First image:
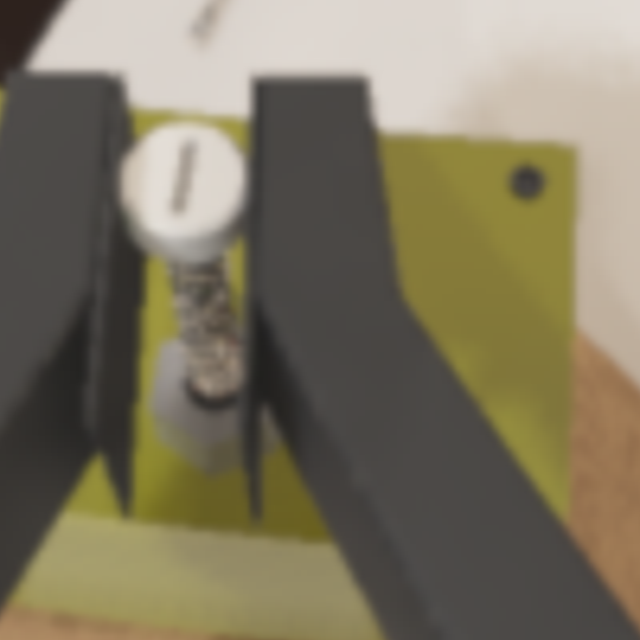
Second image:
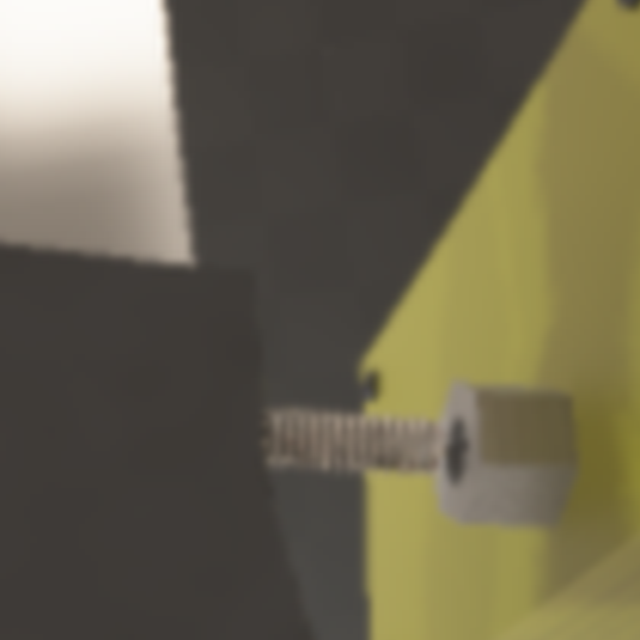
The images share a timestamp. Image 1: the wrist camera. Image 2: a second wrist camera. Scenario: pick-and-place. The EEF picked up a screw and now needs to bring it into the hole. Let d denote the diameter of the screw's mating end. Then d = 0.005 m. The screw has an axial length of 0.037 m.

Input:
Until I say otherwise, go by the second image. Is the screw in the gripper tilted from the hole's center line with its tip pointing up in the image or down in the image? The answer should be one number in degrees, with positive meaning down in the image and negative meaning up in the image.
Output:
0.4
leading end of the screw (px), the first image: [215, 372]
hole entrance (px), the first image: [215, 382]
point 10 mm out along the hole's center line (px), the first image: [207, 340]
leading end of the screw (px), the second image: [433, 447]
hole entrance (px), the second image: [456, 451]
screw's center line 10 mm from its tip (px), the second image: [316, 440]
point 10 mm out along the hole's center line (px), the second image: [340, 445]
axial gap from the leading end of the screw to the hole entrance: 2.0 mm
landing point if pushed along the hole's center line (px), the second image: [456, 449]
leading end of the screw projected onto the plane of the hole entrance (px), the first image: [217, 381]
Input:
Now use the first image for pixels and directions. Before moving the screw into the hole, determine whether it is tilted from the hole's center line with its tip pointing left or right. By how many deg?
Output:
0.3° left
